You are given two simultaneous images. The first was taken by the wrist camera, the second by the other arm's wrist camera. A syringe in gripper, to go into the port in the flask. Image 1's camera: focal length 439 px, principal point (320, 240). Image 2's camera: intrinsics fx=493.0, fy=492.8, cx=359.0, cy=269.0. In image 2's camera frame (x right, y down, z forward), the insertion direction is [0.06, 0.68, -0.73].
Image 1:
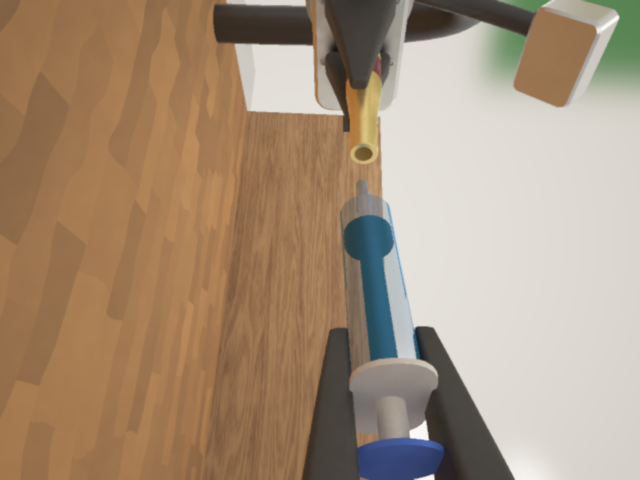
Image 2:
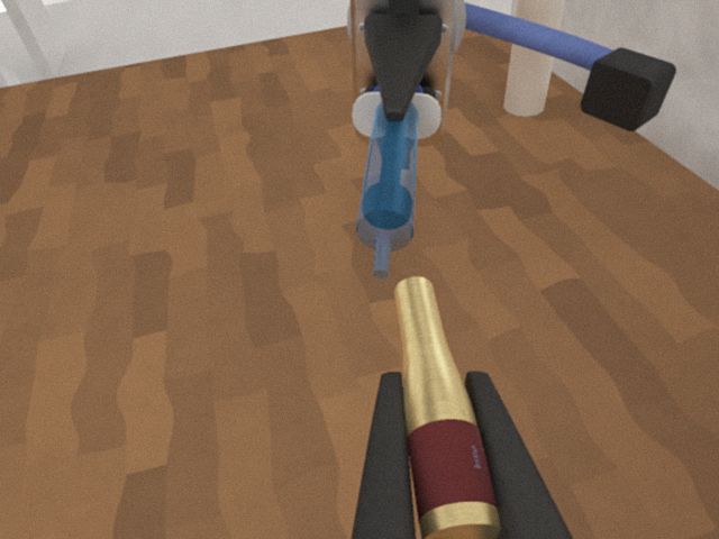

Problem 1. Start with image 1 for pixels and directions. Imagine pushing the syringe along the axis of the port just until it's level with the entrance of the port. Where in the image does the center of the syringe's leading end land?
(361, 170)
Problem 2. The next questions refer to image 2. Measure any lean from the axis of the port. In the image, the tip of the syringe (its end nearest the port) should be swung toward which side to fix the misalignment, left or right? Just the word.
right
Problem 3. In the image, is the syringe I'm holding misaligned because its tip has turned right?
No
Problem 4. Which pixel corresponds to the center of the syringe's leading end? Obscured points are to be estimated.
(380, 274)
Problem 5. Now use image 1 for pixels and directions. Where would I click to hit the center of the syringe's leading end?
(361, 183)
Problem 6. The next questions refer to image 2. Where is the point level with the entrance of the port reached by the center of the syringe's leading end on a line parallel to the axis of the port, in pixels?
(382, 292)
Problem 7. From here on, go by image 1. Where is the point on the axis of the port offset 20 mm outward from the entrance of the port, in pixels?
(363, 189)
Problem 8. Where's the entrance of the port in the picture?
(363, 154)
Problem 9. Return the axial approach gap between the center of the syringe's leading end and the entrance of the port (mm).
8 mm
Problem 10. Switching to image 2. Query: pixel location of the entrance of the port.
(413, 289)
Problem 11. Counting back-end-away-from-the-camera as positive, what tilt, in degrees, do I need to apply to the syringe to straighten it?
2.8 degrees
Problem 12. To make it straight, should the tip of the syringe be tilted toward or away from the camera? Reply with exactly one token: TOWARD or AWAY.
TOWARD
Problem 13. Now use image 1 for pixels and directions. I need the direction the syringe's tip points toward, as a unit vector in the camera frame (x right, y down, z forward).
[-0.01, -0.69, 0.72]
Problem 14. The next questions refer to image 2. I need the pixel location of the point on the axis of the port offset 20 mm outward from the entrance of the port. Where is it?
(405, 246)
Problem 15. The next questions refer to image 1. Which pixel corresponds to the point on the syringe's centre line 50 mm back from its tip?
(372, 273)
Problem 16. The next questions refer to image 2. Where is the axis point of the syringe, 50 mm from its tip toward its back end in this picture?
(390, 177)
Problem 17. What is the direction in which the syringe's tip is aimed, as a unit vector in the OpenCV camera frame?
[-0.10, 0.73, -0.67]
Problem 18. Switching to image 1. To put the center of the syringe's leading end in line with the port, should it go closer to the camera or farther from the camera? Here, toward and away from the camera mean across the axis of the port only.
closer
